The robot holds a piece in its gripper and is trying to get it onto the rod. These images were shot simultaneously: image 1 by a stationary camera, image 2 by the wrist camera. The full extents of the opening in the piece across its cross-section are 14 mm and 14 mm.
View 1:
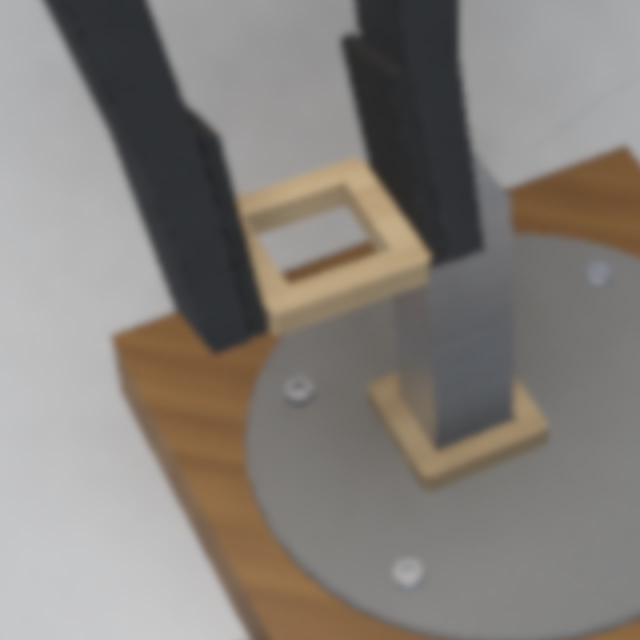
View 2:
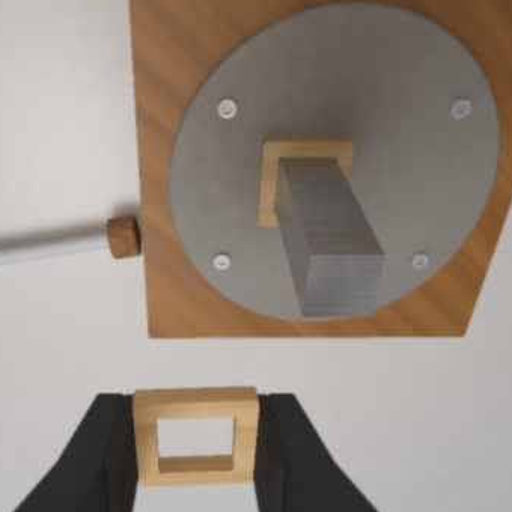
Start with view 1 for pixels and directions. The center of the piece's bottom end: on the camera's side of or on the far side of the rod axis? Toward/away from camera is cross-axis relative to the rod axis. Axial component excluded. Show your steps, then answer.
View 1: leading end at [318, 256], rod at [446, 185]
View 2: leading end at [195, 430], rod at [342, 286]
Let g be the gap along the axis, d the offset away from view 1's camera, and s the offset to the right in view 1
s ≈ -17.7 mm
In view 1 it looks -8.1 mm out along the axis: 0.73 g + 0.68 d + 0.03 s = -8.1
In view 2 it looks 15.0 mm out along the axis: 0.57 g - 0.55 d + 0.61 s = 15.0
Solving: g = 17.0 mm, d = -29.3 mm
So: Camera's side

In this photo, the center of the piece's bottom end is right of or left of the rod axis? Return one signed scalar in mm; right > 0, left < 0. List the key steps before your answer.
Leading end at [318, 256], rod at [446, 185]
Gap along the axis ≈ 16.9 mm
Pushed straight on, it lands at [327, 347]
Its miss has a component of 129.9 px left
Scale that way ≈ 7.33 px/mm
Offset = 129.9 / 7.33 = 17.7 mm
So: -17.7

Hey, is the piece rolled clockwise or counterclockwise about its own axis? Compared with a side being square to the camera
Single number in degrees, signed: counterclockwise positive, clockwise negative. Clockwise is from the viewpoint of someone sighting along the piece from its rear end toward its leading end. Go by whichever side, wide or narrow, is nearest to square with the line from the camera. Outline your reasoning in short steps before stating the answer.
Across its leading end, its midline runs from [239, 283] to [395, 229]
Square to the camera, that would run from [233, 261] to [403, 250]
So it's rolled about 22° counterclockwise
So: 22
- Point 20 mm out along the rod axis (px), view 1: [441, 78]
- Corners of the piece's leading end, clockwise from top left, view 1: [207, 230], [360, 179], [432, 282], [273, 339]
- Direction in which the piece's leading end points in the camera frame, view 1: [-0.02, 0.77, 0.64]
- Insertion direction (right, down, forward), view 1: [0.01, 0.76, 0.65]
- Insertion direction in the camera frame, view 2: [-0.01, -0.63, 0.78]
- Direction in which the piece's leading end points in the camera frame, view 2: [-0.05, -0.63, 0.78]
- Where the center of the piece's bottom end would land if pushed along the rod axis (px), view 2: [194, 371]

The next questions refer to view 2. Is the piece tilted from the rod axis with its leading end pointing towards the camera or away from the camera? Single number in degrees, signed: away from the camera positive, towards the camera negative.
0

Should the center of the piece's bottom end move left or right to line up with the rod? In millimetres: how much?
Right, 31.1 mm
